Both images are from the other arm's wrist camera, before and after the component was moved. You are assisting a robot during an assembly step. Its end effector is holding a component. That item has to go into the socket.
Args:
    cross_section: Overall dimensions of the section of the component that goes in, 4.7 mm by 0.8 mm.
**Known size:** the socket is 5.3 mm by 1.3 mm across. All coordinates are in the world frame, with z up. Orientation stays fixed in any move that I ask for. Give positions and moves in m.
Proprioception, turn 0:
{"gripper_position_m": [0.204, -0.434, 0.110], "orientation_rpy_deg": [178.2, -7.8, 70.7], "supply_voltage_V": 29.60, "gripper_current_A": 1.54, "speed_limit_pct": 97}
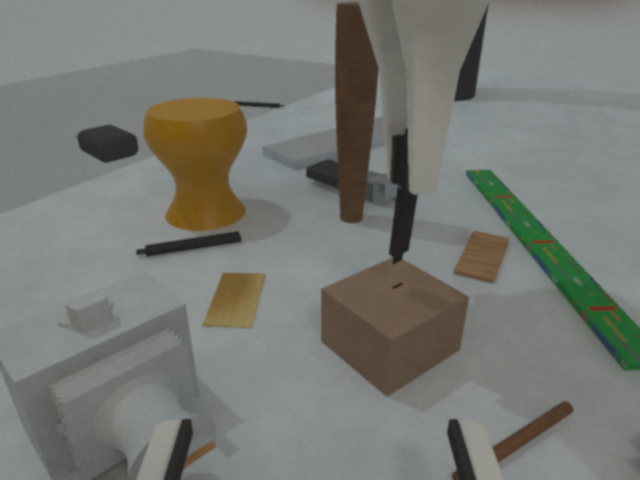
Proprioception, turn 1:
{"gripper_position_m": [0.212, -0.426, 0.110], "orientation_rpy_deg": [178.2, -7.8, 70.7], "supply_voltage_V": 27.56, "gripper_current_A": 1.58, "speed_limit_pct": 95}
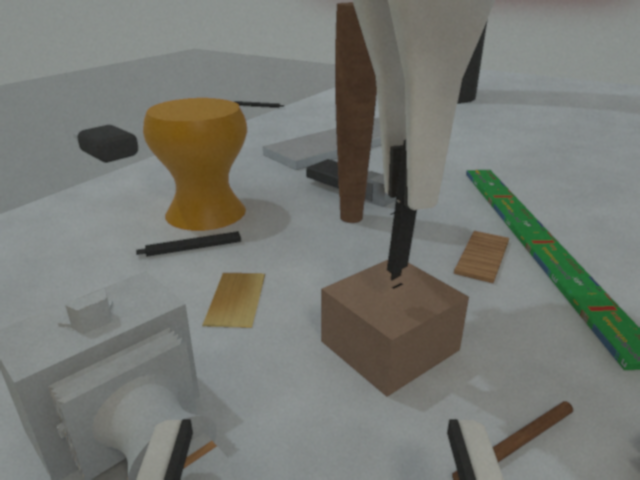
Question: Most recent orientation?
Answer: [178.2, -7.8, 70.7]
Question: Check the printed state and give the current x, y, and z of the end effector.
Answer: [0.212, -0.426, 0.110]
